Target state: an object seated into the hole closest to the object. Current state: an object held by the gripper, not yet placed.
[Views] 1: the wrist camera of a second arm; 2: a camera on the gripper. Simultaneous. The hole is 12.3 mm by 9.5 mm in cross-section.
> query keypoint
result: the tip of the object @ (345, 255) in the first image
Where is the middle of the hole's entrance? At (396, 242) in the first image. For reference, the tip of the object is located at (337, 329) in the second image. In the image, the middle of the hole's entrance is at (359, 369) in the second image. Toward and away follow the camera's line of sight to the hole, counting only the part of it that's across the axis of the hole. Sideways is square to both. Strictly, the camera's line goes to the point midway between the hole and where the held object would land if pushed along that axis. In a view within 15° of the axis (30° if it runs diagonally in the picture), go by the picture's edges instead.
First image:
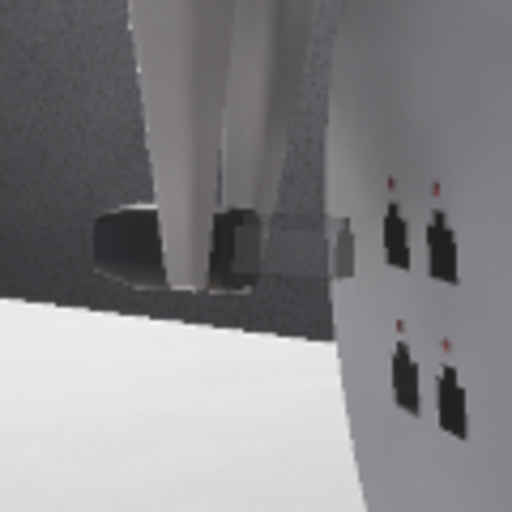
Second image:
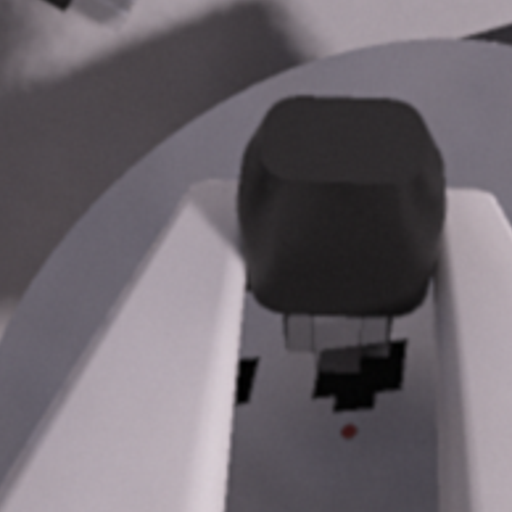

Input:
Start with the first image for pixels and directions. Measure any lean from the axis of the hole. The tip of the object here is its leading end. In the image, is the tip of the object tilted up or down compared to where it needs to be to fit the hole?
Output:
down
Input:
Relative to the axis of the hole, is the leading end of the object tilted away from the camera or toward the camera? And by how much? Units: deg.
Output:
Toward, 28°
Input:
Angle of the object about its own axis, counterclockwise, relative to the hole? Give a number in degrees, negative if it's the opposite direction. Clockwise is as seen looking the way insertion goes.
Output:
5
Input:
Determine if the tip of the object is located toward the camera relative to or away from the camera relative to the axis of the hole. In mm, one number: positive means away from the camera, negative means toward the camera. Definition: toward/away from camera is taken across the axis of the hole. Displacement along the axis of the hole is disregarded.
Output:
0.8
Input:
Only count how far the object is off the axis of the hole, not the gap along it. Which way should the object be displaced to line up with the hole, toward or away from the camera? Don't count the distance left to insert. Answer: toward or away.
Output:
toward
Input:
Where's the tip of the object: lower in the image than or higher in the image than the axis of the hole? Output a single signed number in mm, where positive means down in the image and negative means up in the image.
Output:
1.2
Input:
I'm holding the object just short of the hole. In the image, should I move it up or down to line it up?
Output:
up
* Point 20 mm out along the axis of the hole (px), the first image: (260, 254)
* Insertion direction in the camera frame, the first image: [0.93, -0.10, 0.36]
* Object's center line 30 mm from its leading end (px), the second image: (342, 177)
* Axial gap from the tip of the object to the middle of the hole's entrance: 7.6 mm
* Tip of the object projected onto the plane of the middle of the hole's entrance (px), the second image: (365, 360)
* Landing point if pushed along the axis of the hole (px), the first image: (395, 250)
